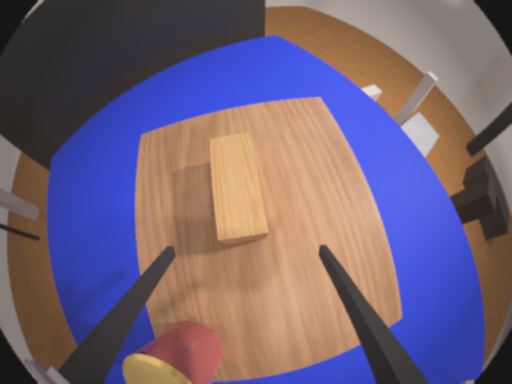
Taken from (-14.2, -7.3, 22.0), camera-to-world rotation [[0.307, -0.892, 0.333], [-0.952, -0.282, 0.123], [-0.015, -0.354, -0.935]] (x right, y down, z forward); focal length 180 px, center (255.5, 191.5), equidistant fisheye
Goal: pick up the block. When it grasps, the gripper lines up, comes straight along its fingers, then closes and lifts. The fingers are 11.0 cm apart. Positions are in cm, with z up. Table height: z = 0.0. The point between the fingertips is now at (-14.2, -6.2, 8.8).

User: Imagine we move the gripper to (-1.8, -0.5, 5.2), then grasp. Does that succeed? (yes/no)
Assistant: no
